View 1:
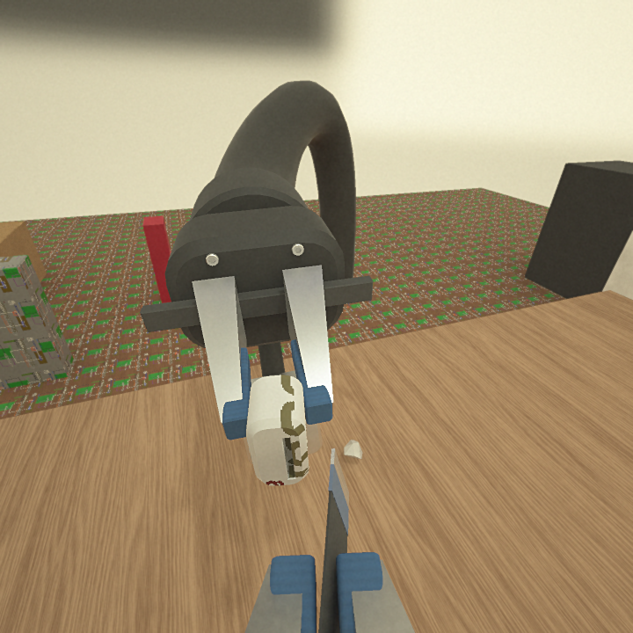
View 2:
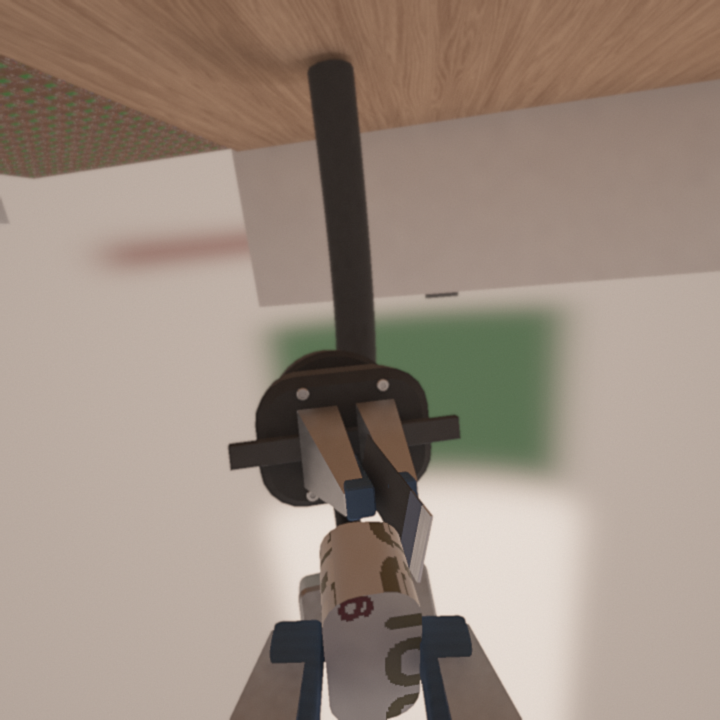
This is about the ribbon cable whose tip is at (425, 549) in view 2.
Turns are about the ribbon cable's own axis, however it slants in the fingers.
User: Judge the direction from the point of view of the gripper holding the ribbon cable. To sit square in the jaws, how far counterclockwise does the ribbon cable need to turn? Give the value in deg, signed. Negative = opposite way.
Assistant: -12.0

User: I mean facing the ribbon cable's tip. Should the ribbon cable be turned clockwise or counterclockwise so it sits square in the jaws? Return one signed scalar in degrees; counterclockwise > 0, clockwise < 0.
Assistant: 12.0

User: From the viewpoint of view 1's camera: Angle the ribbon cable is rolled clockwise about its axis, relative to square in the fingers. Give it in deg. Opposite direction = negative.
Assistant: -12.0

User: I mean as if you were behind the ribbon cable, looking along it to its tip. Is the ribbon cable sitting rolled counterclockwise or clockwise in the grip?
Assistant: Counterclockwise
